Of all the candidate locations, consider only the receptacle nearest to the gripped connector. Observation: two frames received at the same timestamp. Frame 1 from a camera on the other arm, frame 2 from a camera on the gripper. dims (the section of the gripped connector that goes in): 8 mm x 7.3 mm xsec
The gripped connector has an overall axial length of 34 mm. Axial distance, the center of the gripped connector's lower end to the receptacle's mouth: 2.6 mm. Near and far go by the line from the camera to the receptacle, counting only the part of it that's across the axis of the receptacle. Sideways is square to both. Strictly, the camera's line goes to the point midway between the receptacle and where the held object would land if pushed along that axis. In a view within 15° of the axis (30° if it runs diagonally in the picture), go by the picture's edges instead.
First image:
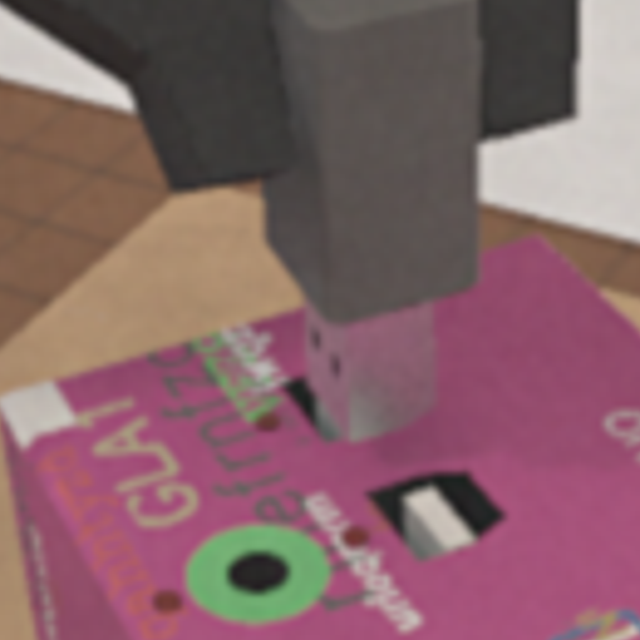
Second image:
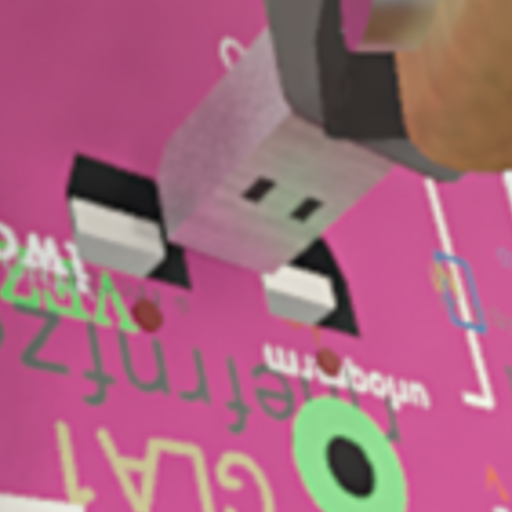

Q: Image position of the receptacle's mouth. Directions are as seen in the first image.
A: (347, 398)
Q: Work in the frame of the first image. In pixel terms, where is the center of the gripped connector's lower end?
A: (374, 401)
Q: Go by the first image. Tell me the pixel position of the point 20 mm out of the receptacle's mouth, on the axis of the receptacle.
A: (339, 172)
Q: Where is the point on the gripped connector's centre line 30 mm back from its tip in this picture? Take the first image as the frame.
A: (364, 37)
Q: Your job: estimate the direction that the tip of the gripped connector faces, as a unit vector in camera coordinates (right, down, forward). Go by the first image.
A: [0.02, 0.88, 0.48]
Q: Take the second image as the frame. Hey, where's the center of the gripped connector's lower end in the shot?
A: (210, 209)
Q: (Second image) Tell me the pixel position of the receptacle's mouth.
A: (126, 219)
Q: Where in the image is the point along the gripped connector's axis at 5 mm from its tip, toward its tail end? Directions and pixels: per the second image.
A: (264, 154)
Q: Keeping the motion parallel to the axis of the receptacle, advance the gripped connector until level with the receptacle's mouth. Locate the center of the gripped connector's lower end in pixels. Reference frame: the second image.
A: (183, 236)
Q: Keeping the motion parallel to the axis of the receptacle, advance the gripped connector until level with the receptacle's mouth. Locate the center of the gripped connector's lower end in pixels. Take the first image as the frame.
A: (374, 429)
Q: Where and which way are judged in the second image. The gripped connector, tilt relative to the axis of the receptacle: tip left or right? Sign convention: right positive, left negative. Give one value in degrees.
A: 0
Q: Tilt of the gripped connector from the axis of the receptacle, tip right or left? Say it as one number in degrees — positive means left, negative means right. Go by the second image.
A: 0
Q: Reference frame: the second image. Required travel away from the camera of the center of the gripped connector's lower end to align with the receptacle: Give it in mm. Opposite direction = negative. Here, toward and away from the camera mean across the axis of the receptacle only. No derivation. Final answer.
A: -3
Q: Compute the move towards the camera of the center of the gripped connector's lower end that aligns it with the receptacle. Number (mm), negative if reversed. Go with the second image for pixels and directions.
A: 3
